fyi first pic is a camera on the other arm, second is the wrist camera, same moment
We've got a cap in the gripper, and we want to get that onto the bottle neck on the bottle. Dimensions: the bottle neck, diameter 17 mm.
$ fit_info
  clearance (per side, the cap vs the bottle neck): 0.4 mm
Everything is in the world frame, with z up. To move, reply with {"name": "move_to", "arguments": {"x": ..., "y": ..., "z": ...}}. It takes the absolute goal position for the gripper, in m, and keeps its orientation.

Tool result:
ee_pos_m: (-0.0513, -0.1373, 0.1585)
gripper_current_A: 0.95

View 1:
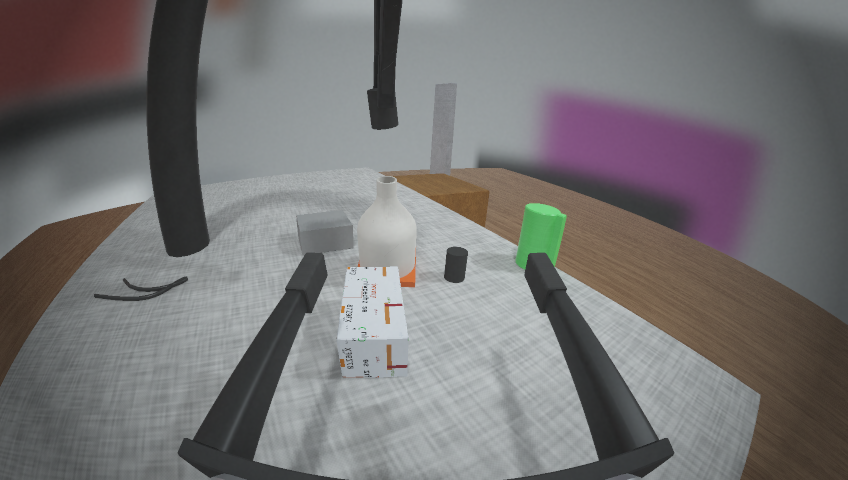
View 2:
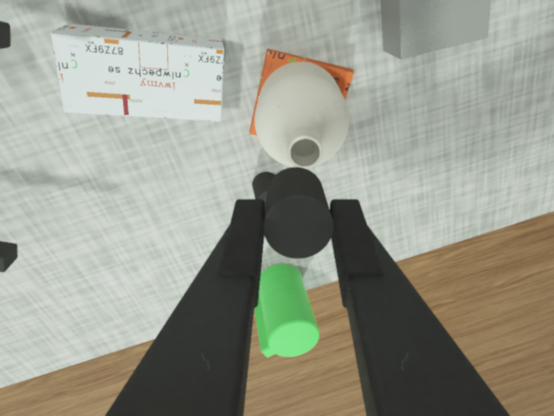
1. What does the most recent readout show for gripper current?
0.95 A

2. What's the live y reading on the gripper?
-0.1373 m

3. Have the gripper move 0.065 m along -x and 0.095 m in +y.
{"name": "move_to", "arguments": {"x": -0.1163, "y": -0.0423, "z": 0.1585}}
